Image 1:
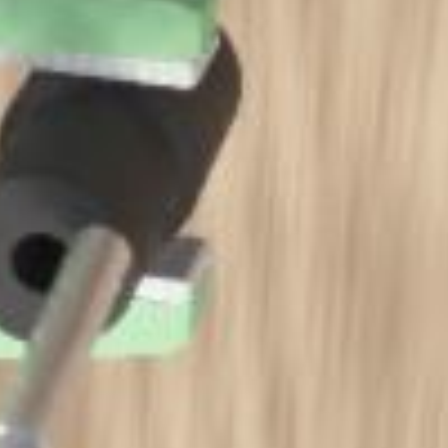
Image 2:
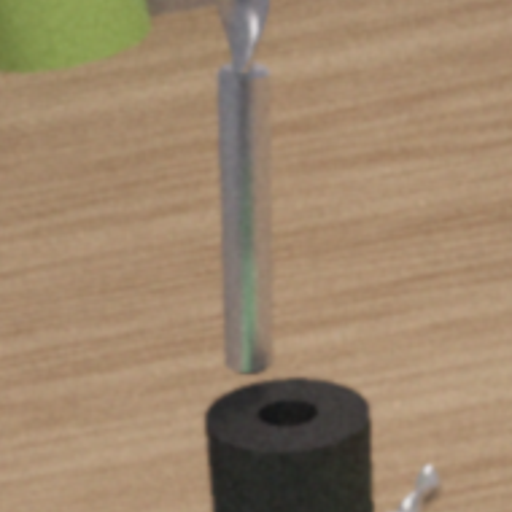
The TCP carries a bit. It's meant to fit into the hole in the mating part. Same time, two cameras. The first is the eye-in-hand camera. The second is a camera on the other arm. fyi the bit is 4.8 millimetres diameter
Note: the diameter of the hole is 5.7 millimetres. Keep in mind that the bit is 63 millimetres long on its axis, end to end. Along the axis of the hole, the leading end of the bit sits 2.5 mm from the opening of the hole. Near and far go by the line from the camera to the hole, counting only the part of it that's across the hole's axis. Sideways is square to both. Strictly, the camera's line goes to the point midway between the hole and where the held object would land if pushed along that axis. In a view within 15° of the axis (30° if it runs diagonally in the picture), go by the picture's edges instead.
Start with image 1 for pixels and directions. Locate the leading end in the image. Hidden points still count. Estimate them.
(101, 249)

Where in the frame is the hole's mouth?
(43, 264)

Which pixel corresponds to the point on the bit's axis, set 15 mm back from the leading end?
(58, 351)

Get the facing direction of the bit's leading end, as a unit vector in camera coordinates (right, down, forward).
[0.22, -0.56, 0.80]

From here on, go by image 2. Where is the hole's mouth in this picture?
(287, 413)

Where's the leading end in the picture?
(249, 366)

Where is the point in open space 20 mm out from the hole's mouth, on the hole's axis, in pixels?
(275, 208)

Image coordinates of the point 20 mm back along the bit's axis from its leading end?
(245, 162)

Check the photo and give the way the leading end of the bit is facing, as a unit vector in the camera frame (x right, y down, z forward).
[-0.03, 0.89, 0.45]

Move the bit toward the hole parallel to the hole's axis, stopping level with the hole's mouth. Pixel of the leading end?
(251, 390)

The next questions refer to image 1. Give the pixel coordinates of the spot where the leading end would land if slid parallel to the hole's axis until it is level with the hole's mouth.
(108, 235)

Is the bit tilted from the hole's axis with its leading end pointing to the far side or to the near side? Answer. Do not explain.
Near side

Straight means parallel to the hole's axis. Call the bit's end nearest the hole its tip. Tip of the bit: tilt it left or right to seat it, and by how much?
Right by 2°

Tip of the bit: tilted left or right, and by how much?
Left by 2°

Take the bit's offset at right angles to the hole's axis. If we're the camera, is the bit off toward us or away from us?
toward us

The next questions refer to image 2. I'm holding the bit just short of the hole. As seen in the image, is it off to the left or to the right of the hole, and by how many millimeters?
To the left, 3.3 mm

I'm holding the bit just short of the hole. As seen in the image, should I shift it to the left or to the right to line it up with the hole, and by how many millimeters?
To the right, 3.3 mm
